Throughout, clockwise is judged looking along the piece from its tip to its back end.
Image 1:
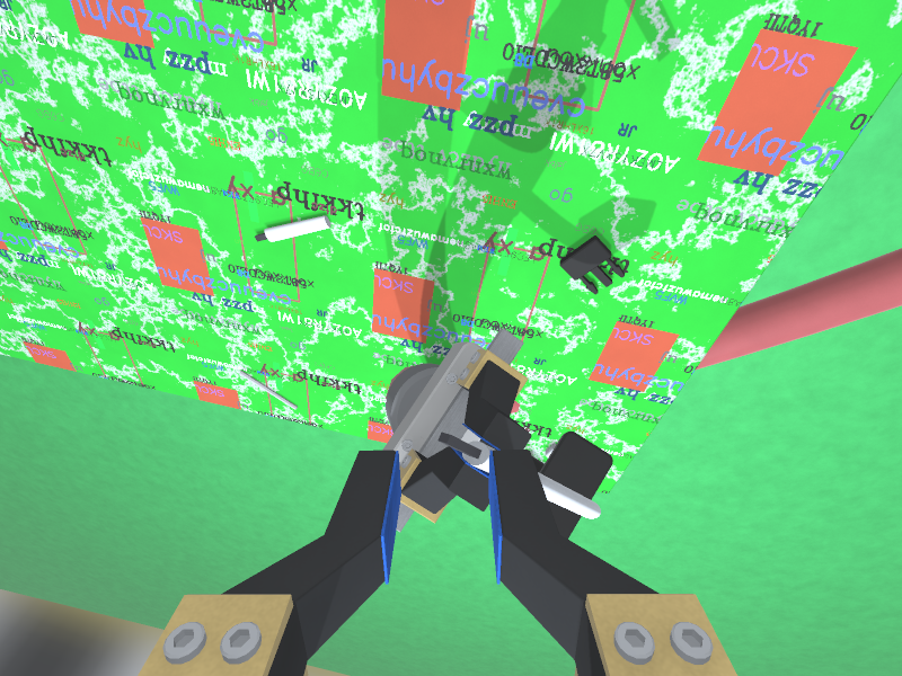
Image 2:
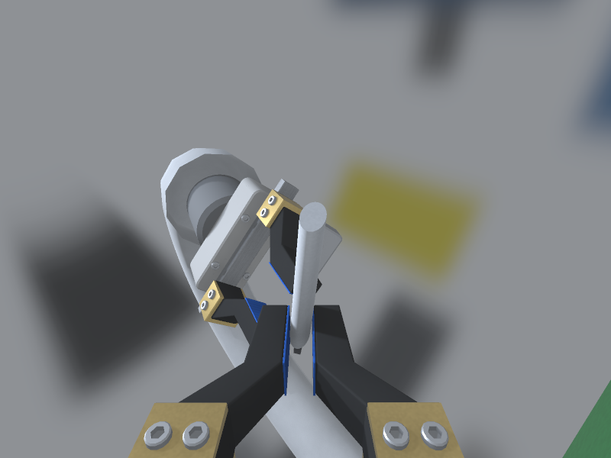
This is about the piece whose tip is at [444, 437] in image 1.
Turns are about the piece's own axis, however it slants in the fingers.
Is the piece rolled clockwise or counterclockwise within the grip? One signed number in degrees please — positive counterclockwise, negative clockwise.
12
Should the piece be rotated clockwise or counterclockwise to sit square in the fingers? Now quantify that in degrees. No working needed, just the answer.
clockwise, 12°
